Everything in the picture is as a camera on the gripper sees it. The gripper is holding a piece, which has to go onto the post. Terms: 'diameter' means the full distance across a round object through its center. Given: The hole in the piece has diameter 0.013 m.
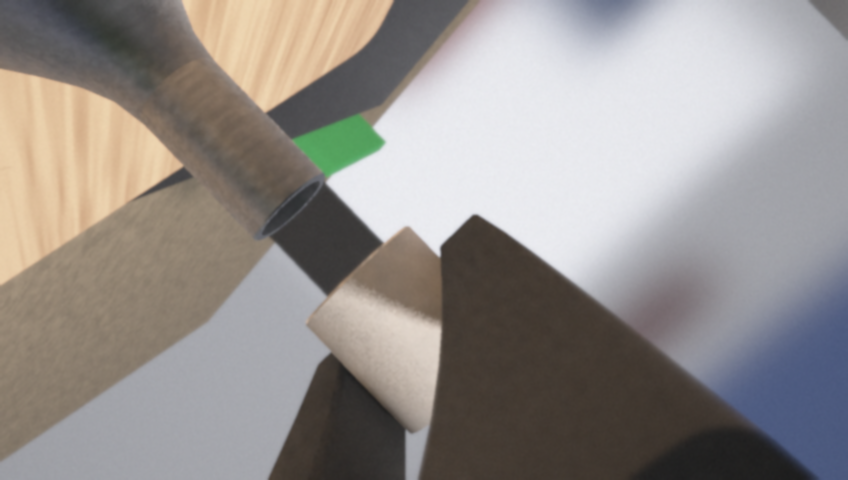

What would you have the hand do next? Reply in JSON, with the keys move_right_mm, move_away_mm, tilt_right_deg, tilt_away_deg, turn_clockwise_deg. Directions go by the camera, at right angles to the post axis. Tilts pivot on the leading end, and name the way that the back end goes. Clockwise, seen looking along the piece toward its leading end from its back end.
{"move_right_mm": -0.2, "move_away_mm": 0.6, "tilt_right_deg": 0, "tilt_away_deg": 0, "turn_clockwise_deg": 0}
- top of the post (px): (291, 208)
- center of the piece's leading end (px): (356, 273)
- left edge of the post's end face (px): (256, 241)
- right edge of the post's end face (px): (326, 176)
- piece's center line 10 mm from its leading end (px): (415, 334)
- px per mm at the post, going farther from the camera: 1.5
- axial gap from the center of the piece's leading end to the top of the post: 0.0111 m
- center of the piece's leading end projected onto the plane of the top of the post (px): (292, 206)
